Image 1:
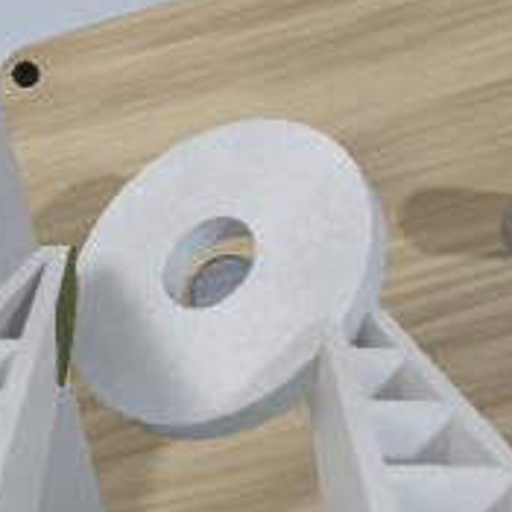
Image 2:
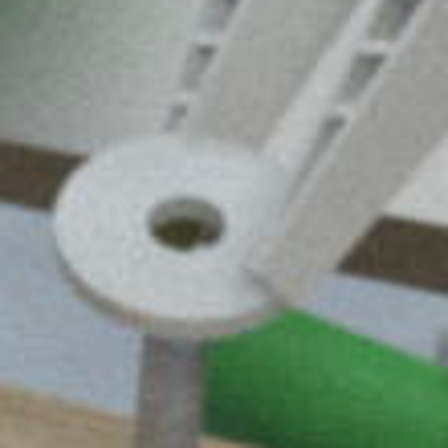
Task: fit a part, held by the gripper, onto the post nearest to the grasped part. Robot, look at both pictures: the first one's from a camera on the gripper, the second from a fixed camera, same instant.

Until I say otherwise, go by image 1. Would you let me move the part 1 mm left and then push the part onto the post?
No. Tilt the part's upper end 25° right and 22° down in the image, pivoting on its bottom. Then make that move, and slide it straight on.
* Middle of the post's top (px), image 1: (228, 292)
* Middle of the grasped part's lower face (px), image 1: (227, 281)
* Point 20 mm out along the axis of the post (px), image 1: (217, 270)
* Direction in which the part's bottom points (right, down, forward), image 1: [0.52, 0.50, 0.69]
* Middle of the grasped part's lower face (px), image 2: (184, 245)
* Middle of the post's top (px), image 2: (177, 335)
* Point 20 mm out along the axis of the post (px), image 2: (189, 212)
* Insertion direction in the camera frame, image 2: [-0.09, 0.96, 0.26]
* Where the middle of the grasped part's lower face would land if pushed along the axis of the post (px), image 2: (176, 334)
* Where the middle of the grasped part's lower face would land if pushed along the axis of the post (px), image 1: (234, 296)
